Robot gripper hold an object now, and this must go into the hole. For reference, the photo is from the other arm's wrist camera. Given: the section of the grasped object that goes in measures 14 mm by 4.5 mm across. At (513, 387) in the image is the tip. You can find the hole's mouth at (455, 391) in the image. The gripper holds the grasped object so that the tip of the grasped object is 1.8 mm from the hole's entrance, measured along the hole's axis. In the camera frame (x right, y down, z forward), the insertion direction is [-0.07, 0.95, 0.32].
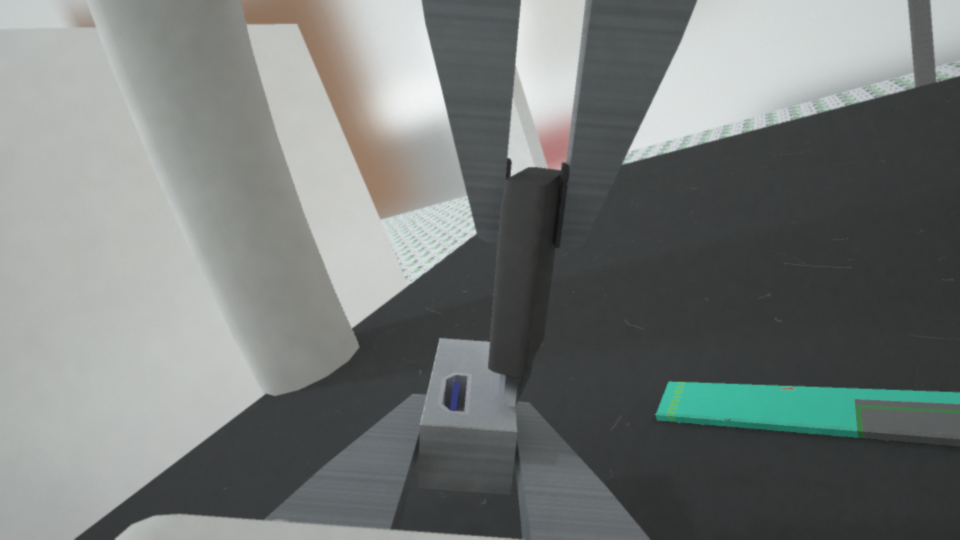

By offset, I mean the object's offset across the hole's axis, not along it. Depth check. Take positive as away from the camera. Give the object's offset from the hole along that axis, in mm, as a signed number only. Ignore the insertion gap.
+1
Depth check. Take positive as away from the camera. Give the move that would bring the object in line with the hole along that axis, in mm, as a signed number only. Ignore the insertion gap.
-1
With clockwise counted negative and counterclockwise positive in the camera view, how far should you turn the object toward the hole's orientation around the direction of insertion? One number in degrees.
+18.3°
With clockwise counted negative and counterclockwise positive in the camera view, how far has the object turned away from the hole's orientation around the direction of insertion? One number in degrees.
-18.3°
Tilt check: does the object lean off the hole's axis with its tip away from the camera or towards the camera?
Away
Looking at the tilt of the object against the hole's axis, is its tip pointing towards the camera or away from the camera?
Away
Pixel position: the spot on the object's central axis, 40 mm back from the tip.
(532, 215)
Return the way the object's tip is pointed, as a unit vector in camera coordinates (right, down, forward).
[-0.06, 0.93, 0.36]
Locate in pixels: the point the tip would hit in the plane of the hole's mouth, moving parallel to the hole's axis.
(513, 394)
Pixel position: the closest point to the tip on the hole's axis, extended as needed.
(455, 385)
